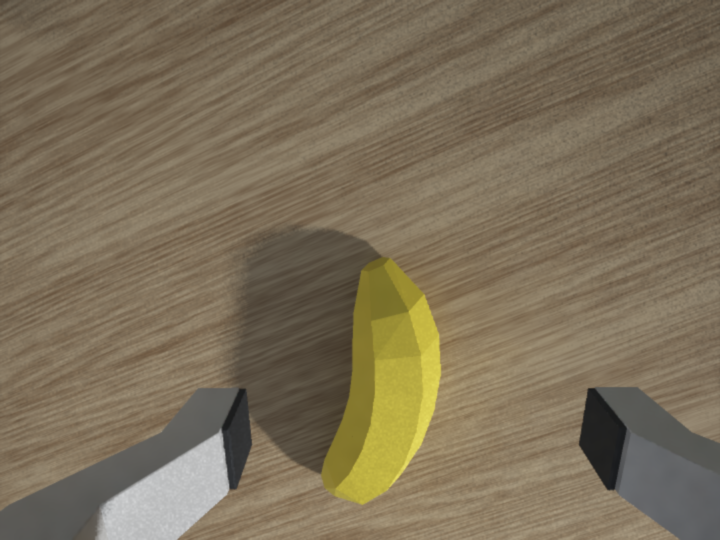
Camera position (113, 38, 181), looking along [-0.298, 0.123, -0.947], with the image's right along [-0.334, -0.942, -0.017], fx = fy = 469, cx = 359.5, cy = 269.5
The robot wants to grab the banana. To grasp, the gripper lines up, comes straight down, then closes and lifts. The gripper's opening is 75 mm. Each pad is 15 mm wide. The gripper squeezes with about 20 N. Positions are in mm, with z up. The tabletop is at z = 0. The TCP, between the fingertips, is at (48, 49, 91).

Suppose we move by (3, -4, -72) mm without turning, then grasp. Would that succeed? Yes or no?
No

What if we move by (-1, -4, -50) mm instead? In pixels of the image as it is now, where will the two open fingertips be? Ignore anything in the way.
(297, 321) and (527, 320)

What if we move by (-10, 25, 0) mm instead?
(169, 477) and (483, 477)

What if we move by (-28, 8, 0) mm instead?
(268, 516) and (573, 517)

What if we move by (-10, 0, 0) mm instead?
(267, 451) and (590, 451)
